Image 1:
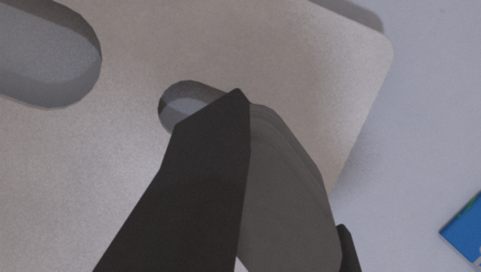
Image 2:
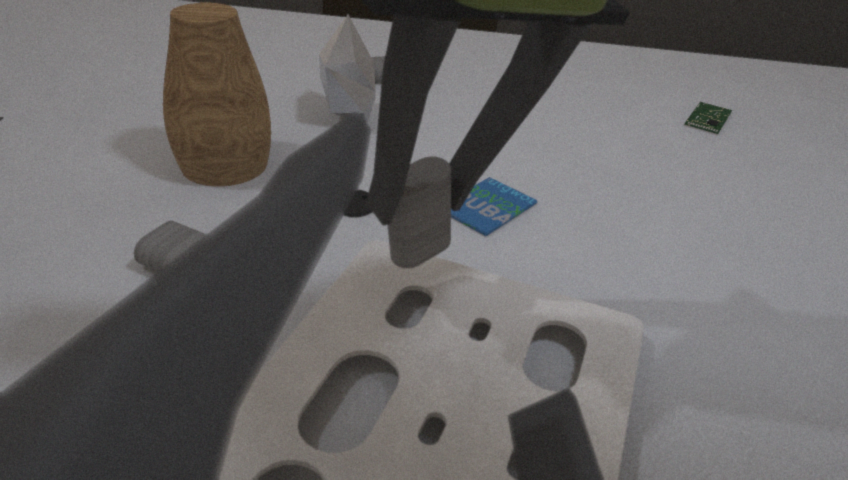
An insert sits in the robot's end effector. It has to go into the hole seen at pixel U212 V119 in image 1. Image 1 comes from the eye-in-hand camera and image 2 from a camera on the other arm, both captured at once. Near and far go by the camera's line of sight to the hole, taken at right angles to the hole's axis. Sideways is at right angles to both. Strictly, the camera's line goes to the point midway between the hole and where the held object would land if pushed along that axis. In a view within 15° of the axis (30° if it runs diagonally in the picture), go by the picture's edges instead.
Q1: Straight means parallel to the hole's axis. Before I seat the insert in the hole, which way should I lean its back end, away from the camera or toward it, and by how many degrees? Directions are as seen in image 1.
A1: Away from the camera, by 9 degrees.

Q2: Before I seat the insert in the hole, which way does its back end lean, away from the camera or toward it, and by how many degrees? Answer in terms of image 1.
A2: Toward the camera, by 9 degrees.

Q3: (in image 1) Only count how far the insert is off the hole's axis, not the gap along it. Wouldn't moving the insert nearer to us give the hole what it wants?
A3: Yes

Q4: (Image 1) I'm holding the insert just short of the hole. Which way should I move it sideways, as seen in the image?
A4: Left.

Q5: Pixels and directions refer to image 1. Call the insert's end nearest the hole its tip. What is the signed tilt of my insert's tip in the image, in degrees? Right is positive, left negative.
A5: 8°

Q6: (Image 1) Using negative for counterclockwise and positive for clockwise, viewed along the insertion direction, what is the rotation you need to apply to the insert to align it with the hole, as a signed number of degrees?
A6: -31°
